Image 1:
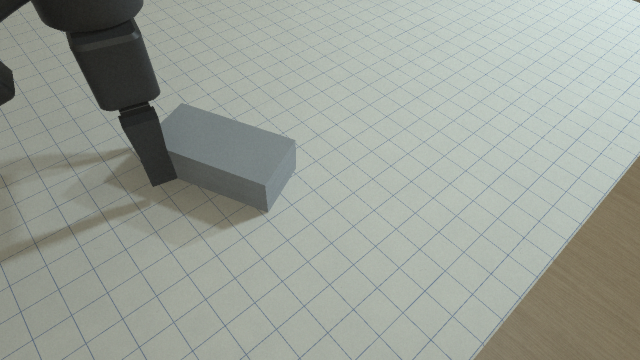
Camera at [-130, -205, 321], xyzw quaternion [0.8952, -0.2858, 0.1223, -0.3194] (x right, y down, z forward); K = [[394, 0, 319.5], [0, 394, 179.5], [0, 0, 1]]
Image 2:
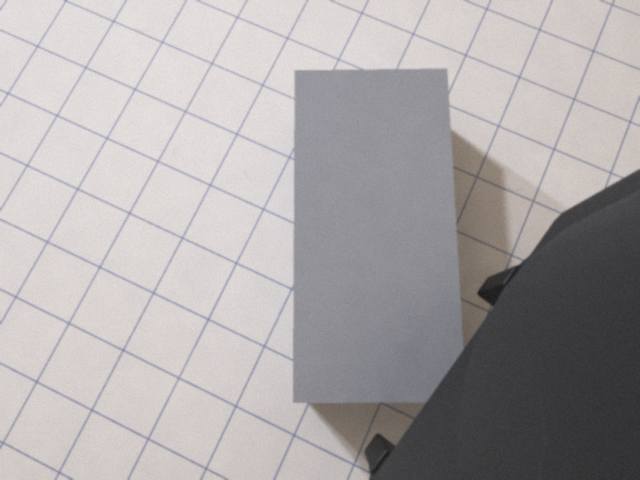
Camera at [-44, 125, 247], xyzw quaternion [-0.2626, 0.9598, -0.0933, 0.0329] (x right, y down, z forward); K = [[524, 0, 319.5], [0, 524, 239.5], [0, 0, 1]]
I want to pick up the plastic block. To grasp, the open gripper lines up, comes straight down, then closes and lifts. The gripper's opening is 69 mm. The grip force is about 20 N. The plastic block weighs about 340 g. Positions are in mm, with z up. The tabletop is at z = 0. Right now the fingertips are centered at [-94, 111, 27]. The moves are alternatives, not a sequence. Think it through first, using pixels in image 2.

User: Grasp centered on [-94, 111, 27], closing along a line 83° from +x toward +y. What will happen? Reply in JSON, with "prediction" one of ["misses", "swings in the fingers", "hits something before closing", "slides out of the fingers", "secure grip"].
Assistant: Open fingertips: [401, 451] and [499, 311]
Their height above the table: 27 mm
Way in: clear.
The fingers overlap it by 15 mm from their tips.
They meet a corner or a slope.
That's too steep for friction to hold.
Answer: {"prediction": "slides out of the fingers"}

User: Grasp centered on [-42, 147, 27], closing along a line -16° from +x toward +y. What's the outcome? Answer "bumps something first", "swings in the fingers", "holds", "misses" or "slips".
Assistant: Open fingertips: [240, 329] and [356, 456]
Their height above the table: 27 mm
Way in: clear.
The fingers overlap it by 16 mm from their tips.
They meet a corner or a slope.
That's too steep for friction to hold.
Answer: slips

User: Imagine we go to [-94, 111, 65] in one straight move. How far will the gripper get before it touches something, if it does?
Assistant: Path of the gripper's tip: [451, 379] to [477, 386]
Height above the table: 27 mm to 65 mm
Nothing is in the way.
Answer: All the way
